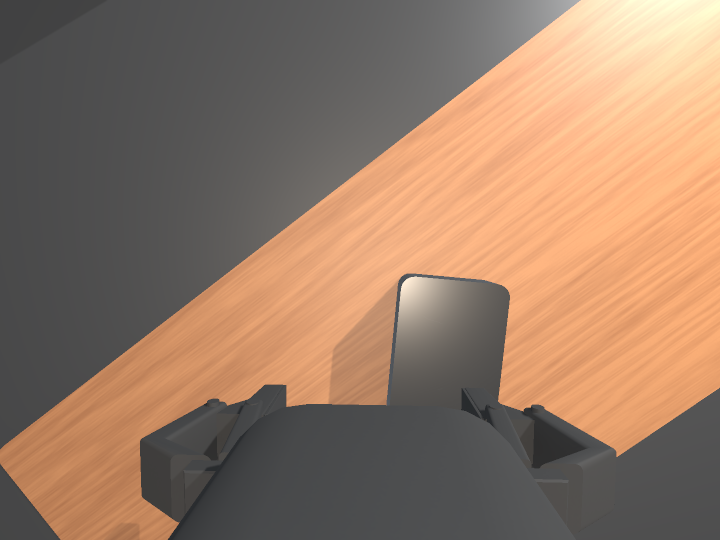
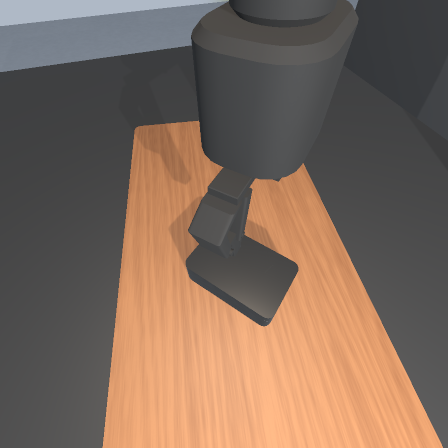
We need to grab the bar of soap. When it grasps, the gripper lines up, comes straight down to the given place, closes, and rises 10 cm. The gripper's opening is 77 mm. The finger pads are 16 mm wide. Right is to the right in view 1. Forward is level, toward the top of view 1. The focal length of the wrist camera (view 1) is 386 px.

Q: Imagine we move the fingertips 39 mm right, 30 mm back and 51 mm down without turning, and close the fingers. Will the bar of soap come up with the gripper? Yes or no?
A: Yes

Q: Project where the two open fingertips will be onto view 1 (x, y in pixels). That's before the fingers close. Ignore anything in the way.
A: (374, 418) and (509, 421)

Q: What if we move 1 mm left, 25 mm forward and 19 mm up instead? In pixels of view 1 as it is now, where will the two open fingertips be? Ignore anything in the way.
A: (271, 361) and (470, 363)

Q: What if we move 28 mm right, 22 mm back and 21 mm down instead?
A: (352, 430) and (508, 433)

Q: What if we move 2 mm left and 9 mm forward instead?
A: (282, 381) and (457, 384)
